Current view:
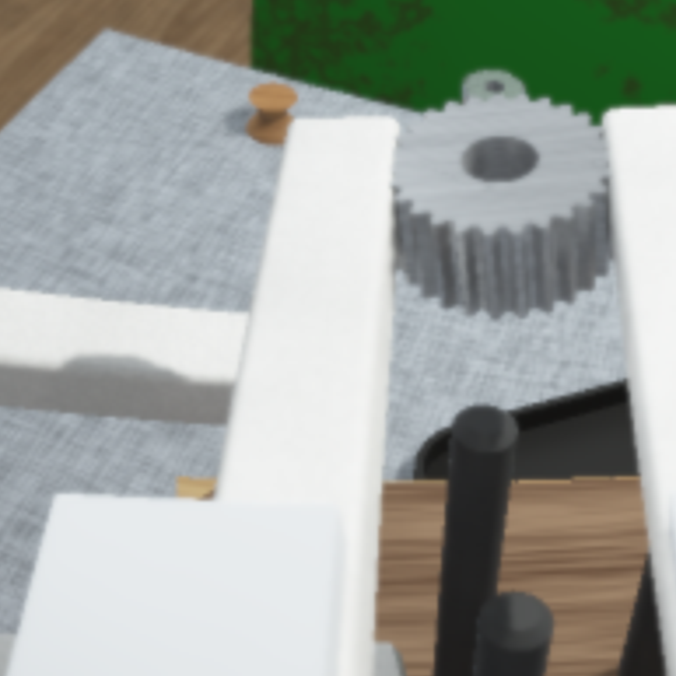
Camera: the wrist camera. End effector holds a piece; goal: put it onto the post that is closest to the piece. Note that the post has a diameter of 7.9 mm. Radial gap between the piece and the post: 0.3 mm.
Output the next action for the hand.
Swing the piece's tail end 8° to the right, pivoting on its bottom. Shift the piece 7 mm nearer to the camera. Then slide it straight on.
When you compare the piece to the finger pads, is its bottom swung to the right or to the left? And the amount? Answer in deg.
0°
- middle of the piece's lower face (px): (505, 243)
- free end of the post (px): (486, 419)
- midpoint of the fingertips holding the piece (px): (502, 143)
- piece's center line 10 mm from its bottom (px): (500, 173)
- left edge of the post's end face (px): (466, 416)
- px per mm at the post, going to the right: 8.4
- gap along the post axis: 23 mm
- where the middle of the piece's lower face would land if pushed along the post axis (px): (489, 381)
